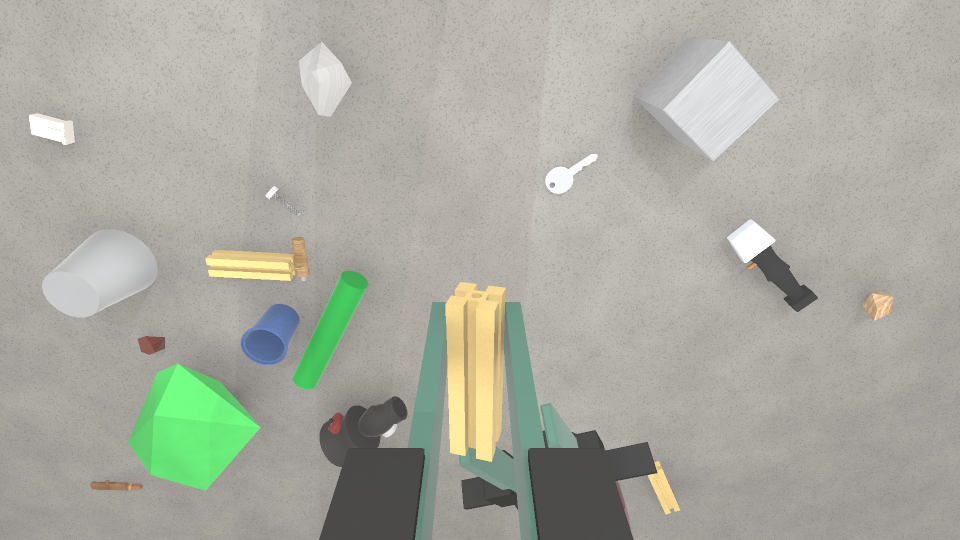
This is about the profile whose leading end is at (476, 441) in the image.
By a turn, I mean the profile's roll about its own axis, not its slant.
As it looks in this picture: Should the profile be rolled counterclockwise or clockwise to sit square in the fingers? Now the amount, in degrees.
Counterclockwise, 16°
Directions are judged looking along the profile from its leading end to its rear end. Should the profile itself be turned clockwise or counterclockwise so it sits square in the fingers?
Clockwise
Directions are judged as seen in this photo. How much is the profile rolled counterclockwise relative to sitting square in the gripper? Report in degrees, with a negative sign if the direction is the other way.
-16
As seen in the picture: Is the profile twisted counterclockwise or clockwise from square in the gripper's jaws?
Clockwise
